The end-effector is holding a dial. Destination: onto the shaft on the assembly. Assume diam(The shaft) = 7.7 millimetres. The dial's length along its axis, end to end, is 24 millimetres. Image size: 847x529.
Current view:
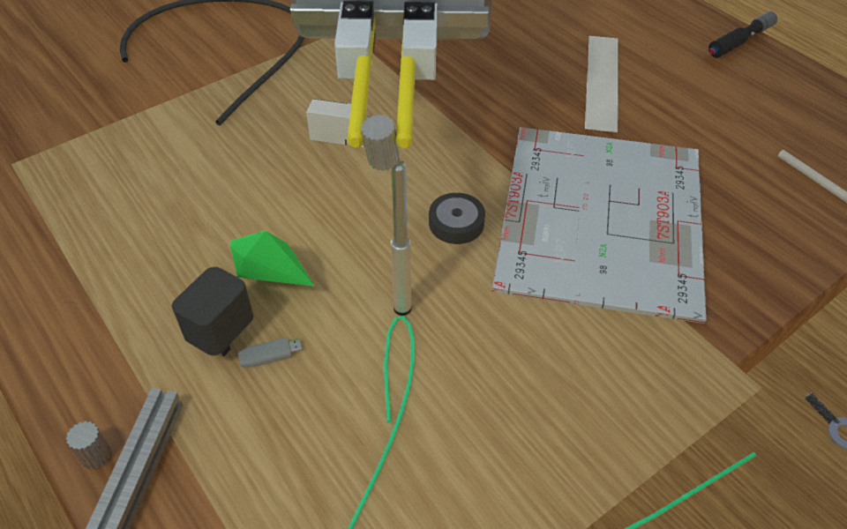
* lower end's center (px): (383, 158)
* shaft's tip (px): (398, 163)
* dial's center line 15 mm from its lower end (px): (380, 138)
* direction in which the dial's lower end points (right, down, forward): [0.08, 0.53, 0.84]
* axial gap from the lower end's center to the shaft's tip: 3 mm
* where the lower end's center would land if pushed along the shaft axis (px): (384, 162)

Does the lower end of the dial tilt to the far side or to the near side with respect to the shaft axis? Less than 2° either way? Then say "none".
far side

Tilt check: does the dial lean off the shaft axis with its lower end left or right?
right

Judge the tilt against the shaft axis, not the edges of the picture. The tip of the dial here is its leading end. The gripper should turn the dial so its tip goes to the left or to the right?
So the tip goes to the left.
